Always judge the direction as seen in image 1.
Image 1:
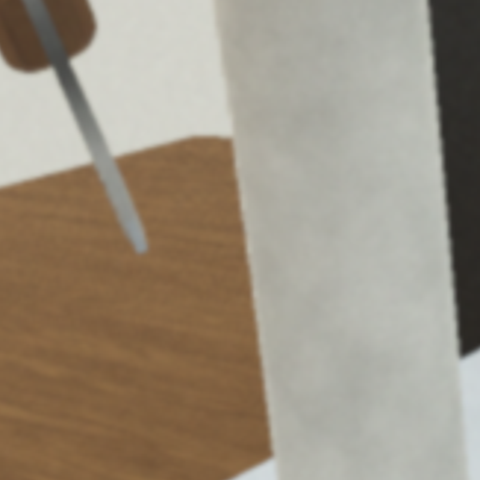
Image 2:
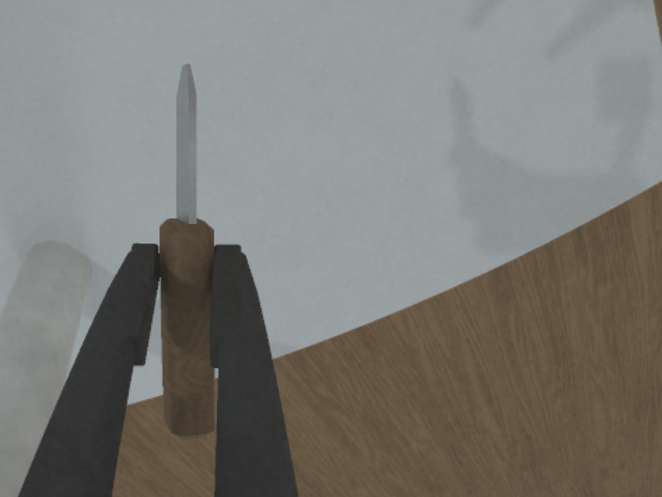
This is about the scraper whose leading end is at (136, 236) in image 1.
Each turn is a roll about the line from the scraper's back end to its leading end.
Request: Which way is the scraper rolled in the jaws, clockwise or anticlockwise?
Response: anticlockwise

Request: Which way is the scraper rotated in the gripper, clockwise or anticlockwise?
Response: anticlockwise
